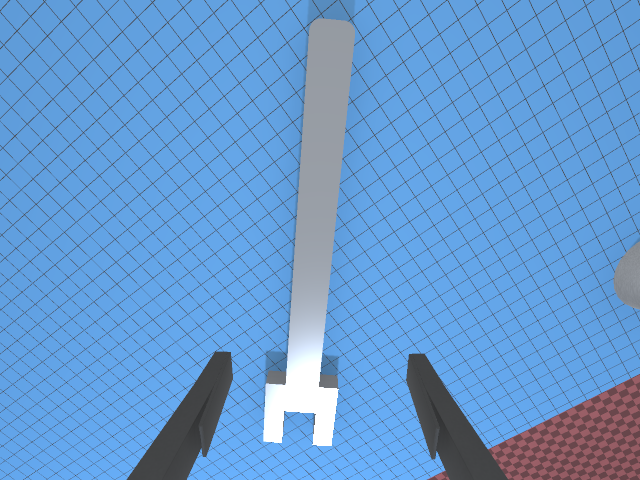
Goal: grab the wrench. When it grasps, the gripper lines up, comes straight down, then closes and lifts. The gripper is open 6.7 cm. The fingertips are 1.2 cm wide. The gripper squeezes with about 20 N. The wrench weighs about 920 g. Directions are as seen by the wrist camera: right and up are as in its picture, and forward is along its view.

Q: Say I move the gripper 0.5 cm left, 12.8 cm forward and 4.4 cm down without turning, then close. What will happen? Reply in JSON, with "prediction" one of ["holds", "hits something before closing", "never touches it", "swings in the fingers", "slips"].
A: {"prediction": "swings in the fingers"}
